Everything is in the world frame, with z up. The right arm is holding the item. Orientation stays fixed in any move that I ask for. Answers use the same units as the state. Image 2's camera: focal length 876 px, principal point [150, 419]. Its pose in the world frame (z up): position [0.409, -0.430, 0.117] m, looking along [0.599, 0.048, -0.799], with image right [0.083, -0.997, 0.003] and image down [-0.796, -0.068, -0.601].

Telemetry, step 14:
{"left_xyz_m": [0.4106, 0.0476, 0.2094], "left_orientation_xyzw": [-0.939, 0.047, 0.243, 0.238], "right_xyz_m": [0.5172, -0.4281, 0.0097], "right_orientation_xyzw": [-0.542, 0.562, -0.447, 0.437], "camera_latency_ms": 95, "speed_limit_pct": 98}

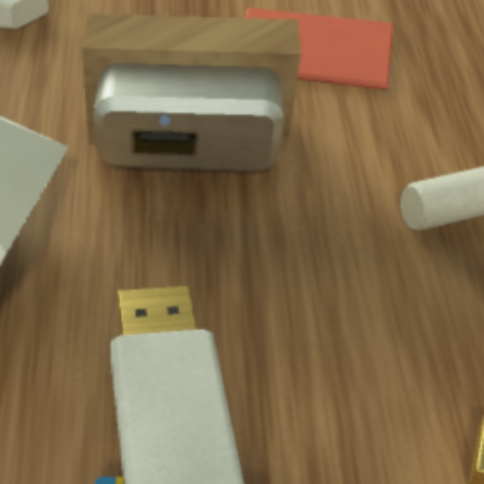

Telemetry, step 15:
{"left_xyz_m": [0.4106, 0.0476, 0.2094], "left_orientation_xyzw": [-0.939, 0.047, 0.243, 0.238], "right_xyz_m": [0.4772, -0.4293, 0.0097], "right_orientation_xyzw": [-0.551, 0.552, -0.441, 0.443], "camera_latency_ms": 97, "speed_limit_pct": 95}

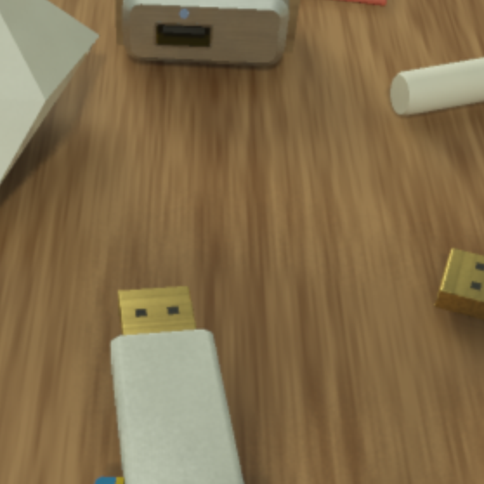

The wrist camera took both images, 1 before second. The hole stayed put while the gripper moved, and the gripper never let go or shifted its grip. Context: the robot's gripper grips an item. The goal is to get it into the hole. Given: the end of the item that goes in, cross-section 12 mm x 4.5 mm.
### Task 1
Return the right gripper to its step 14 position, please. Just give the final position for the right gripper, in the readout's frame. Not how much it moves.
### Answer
[0.5172, -0.4281, 0.0097]
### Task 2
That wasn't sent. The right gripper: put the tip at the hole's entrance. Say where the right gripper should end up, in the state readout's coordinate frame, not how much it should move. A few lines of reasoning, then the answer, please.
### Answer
Now at [0.4772, -0.4293, 0.0097]
Move by [0.0831, -0.0001, 0.0001]
x: 0.4772 + 0.0831 = 0.5603
y: -0.4293 - 0.0001 = -0.4294
z: 0.0097 + 0.0001 = 0.0098
Answer: [0.5603, -0.4294, 0.0098]
